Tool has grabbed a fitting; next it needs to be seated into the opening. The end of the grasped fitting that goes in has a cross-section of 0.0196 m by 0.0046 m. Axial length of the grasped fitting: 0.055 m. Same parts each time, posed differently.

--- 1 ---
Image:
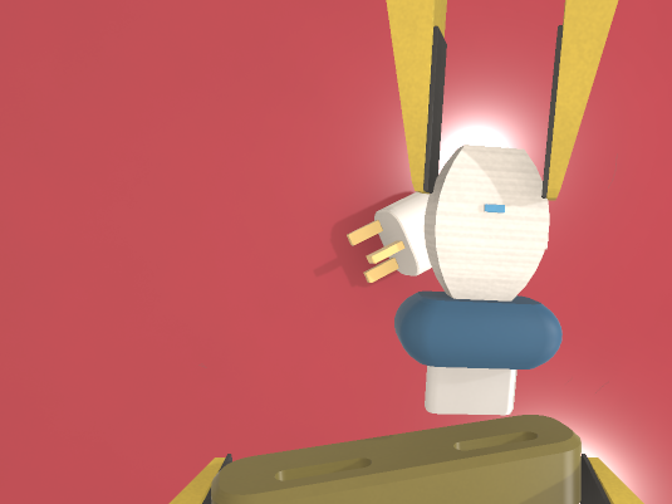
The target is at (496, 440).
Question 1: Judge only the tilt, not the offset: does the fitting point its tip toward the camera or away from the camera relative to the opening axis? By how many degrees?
Toward, 2 deg
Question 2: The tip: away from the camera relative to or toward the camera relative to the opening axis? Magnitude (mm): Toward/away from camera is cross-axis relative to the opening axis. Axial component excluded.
Toward, 3 mm
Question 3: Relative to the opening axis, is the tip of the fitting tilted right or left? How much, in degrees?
Left, 6 deg
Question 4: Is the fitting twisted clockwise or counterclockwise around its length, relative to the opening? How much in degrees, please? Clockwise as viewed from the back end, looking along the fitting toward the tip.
Clockwise, 9 deg
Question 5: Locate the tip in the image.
(468, 411)
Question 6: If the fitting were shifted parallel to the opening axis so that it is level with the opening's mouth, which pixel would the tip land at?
(469, 445)

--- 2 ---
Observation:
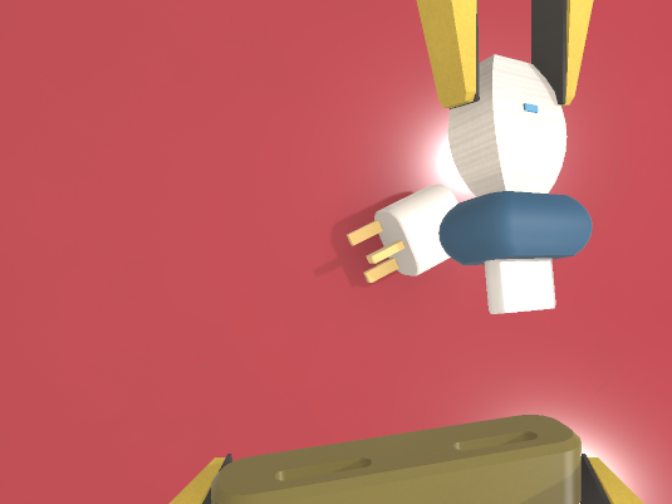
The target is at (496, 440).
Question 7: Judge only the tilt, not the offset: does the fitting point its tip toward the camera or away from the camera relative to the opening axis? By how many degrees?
Toward, 10 deg
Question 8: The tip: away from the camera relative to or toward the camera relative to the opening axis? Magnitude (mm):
Away, 7 mm
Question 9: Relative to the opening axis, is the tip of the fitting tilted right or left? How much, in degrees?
Right, 4 deg
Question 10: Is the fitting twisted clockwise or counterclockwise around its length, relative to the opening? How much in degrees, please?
Counterclockwise, 20 deg
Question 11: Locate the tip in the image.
(523, 311)
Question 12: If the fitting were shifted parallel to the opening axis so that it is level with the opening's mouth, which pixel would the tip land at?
(524, 428)

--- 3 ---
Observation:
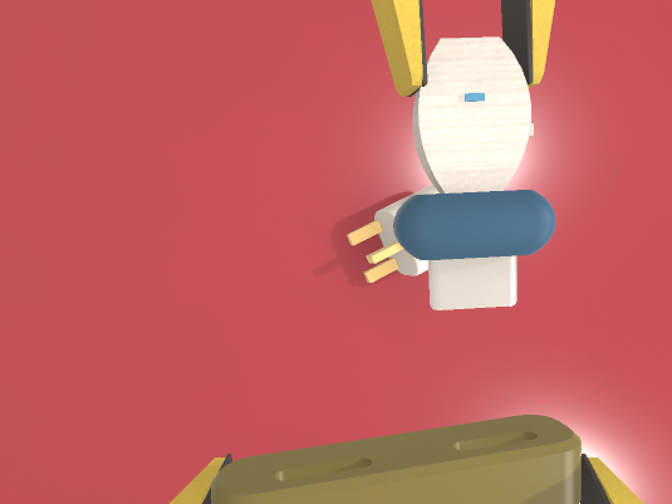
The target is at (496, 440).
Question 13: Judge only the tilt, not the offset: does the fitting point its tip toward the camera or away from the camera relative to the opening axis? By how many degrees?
0 deg
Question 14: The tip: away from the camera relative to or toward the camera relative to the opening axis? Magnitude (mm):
Away, 5 mm
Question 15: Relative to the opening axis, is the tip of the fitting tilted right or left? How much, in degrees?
0 deg
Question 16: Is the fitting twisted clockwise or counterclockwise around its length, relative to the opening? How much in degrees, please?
Clockwise, 12 deg
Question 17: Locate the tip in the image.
(473, 306)
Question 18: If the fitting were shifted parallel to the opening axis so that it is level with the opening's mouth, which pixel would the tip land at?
(476, 431)

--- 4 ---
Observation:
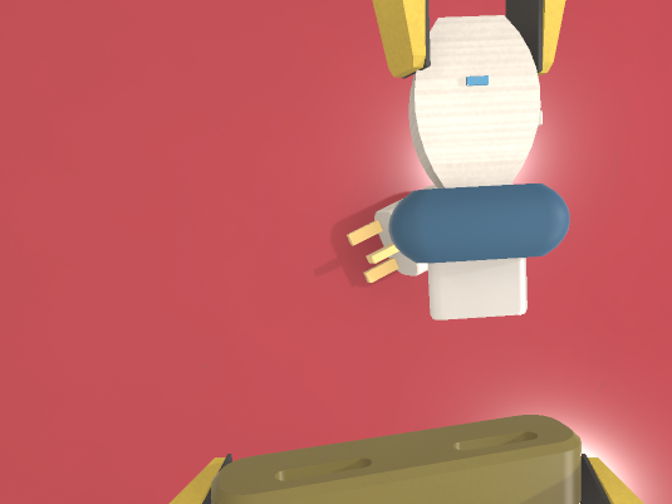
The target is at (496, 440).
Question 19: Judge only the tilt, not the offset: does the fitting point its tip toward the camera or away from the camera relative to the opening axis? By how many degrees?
Toward, 2 deg
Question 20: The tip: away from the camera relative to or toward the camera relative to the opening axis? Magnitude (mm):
Toward, 9 mm
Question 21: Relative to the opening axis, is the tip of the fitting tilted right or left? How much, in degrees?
Right, 1 deg
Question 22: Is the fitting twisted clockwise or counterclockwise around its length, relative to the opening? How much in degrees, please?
Clockwise, 12 deg
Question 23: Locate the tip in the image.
(479, 315)
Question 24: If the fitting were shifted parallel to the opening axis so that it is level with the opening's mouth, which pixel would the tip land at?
(482, 456)

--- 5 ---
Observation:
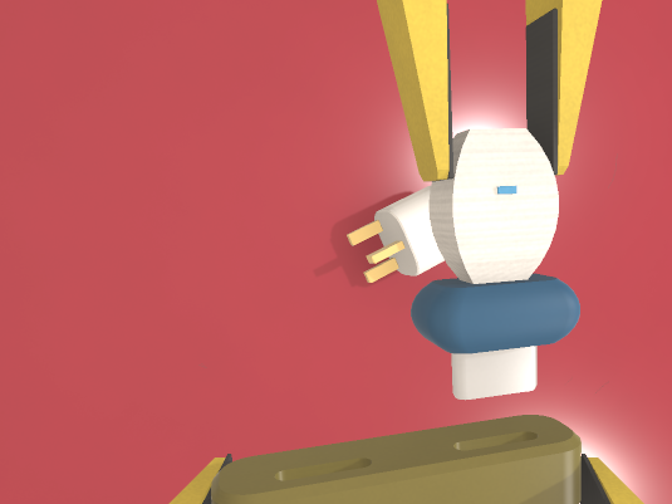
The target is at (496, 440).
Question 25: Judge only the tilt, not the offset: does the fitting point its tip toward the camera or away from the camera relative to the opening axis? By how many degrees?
0 deg
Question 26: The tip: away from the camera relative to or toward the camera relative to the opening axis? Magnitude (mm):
0 mm
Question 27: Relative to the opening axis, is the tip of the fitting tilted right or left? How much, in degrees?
0 deg
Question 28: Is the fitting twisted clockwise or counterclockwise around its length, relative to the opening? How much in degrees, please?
0 deg
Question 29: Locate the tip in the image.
(495, 392)
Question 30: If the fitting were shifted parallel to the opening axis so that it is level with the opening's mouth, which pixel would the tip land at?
(496, 440)

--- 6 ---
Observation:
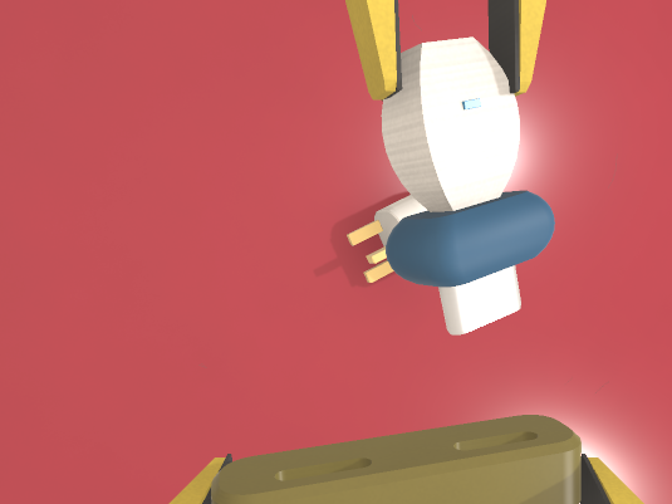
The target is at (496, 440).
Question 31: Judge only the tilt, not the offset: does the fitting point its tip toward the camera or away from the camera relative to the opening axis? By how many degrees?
Away, 6 deg
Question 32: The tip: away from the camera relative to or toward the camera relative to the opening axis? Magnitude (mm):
Toward, 1 mm
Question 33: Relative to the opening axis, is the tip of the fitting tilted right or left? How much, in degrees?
Right, 8 deg
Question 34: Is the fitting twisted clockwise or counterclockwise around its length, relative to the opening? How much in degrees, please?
Counterclockwise, 17 deg
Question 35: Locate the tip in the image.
(485, 320)
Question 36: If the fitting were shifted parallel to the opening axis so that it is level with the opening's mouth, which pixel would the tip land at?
(488, 441)

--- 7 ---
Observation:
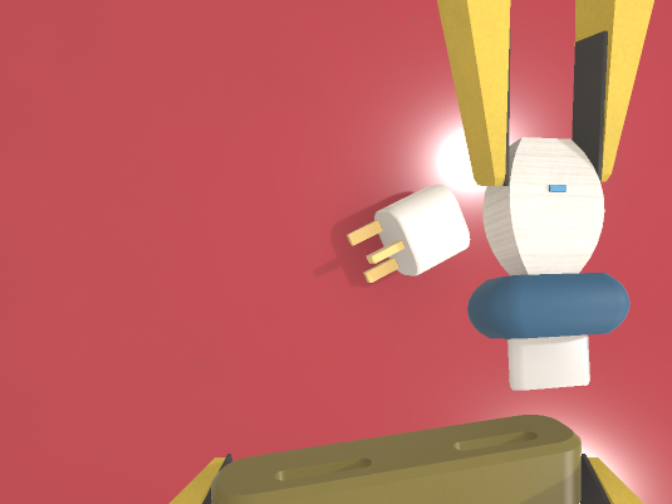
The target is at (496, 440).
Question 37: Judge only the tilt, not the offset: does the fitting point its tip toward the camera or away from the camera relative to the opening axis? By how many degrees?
Toward, 11 deg
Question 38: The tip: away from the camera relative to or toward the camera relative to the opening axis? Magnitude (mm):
Away, 6 mm
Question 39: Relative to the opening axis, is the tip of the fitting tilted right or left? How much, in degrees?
Right, 2 deg
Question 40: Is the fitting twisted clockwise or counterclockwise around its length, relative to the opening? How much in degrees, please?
0 deg
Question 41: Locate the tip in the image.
(550, 386)
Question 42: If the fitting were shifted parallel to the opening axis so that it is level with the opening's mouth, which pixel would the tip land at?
(550, 431)

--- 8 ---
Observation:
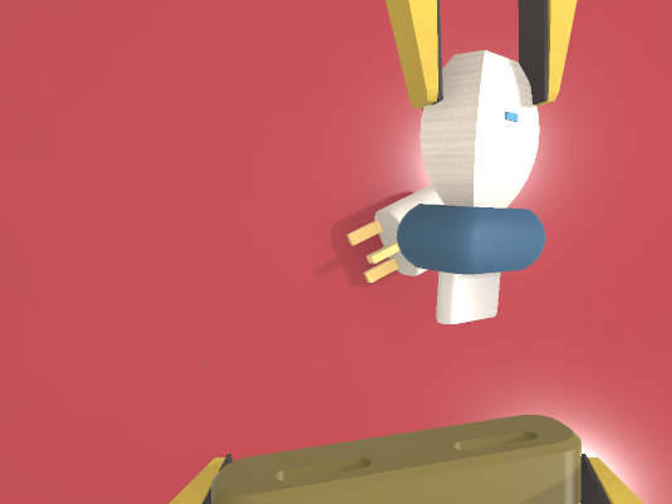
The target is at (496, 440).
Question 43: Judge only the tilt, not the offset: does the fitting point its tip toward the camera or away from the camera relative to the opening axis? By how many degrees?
0 deg
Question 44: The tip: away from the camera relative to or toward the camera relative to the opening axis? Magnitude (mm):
Away, 6 mm
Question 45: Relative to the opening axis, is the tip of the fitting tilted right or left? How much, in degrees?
Left, 6 deg
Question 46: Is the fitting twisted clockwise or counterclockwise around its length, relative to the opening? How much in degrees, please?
Counterclockwise, 31 deg
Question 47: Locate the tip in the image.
(467, 318)
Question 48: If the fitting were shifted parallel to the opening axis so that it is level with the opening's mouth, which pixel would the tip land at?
(470, 430)
